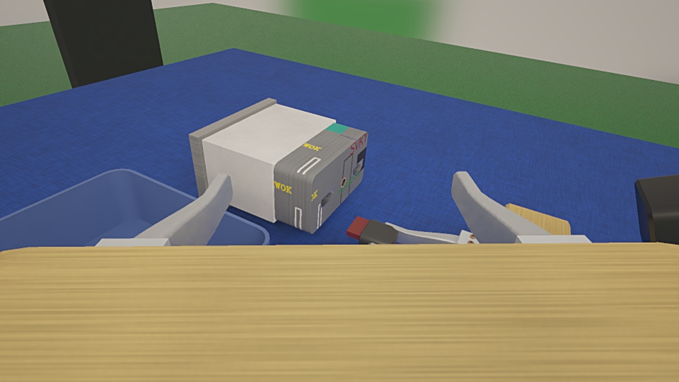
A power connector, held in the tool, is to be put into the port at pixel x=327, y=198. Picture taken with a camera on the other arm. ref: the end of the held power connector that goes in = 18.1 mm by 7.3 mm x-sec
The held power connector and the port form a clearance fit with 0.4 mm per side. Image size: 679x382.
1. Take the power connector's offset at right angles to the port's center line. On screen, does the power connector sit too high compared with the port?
No
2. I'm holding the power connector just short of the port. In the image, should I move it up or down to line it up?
up
